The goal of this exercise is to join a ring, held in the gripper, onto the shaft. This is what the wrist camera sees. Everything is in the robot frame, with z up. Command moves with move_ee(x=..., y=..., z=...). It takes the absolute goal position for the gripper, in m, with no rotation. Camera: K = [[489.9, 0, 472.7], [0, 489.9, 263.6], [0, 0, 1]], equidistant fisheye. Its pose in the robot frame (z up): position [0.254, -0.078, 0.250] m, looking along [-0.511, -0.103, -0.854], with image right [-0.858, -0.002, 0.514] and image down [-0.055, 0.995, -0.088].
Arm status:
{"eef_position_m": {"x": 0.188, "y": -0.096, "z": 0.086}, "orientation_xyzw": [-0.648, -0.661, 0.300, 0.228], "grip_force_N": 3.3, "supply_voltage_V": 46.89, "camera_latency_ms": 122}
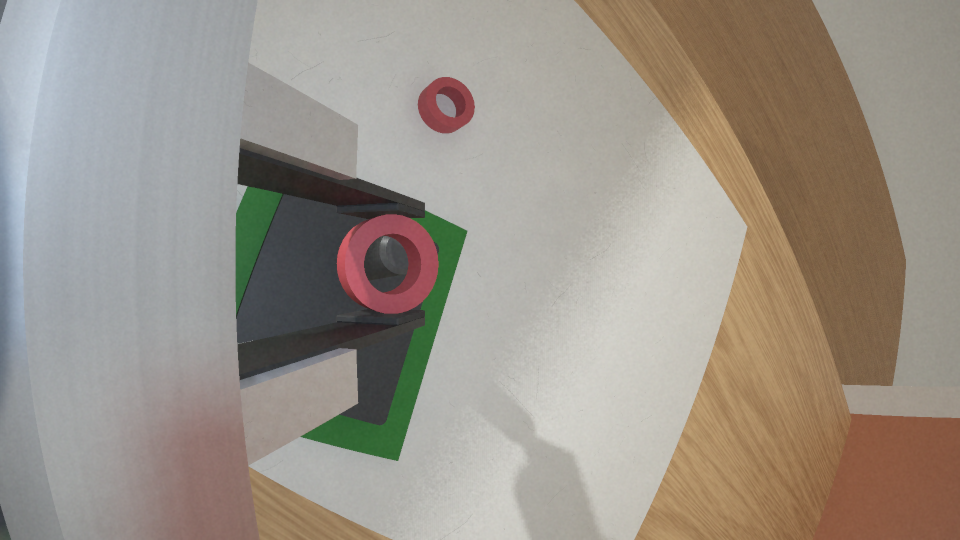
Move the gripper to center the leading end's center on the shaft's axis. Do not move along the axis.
move_ee(x=0.174, y=-0.103, z=0.086)
